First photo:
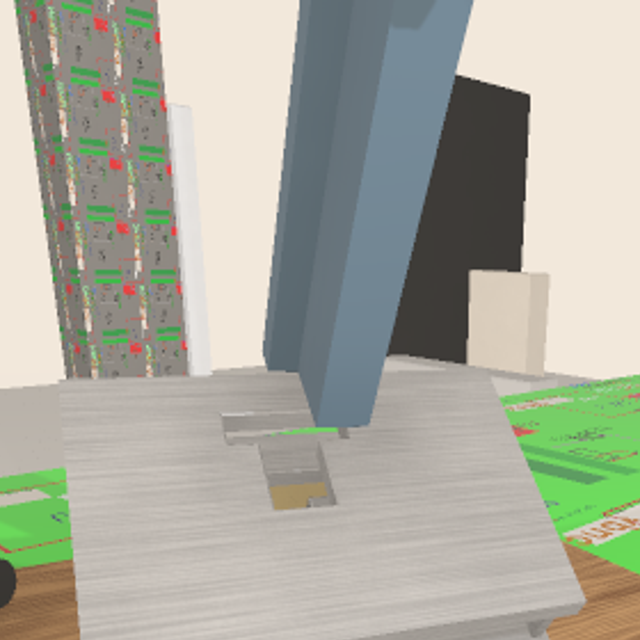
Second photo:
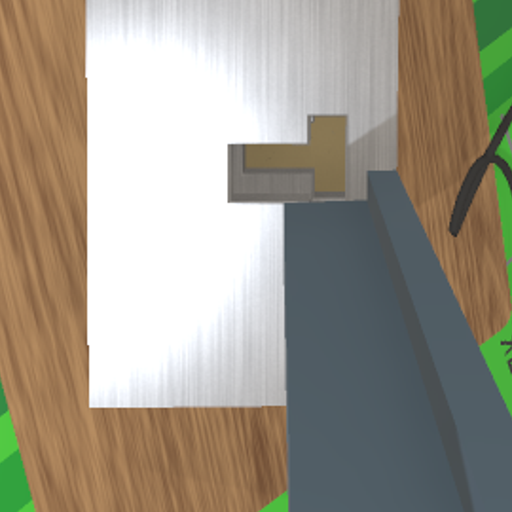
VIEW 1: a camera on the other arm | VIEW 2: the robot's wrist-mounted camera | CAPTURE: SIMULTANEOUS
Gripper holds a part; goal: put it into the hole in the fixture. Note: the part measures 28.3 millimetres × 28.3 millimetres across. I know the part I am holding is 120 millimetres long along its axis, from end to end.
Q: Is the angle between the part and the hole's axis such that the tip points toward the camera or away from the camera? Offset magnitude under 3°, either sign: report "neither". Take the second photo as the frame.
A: neither
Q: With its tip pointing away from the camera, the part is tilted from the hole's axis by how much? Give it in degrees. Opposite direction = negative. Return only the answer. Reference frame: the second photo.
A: -1.3
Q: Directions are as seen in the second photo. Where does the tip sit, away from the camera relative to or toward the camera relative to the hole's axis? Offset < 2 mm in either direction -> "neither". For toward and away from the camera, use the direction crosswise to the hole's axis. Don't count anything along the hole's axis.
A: Away
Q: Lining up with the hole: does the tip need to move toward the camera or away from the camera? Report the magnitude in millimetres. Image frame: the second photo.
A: Toward, 8.7 mm
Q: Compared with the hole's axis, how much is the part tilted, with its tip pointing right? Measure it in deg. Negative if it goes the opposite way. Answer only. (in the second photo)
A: -5.6
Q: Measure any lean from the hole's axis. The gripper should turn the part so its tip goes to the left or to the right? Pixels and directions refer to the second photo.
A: So the tip goes to the right.
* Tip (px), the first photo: (328, 392)
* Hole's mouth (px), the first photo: (294, 457)
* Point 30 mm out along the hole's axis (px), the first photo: (307, 370)
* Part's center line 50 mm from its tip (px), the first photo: (363, 209)
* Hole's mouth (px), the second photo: (287, 173)
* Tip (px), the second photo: (339, 224)
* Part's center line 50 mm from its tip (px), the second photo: (360, 328)
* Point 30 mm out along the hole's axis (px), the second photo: (276, 213)
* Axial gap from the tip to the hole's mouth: 8.1 mm
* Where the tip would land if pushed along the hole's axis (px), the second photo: (340, 213)
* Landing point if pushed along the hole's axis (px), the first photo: (324, 413)
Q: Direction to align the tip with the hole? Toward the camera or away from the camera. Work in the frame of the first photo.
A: Toward
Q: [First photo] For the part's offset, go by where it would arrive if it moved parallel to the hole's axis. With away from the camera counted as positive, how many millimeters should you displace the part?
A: -16.6 mm
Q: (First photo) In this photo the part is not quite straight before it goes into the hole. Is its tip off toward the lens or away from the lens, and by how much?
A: Toward the lens, 5.7°
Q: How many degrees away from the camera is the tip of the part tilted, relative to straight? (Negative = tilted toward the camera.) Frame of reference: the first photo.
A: -5.7°
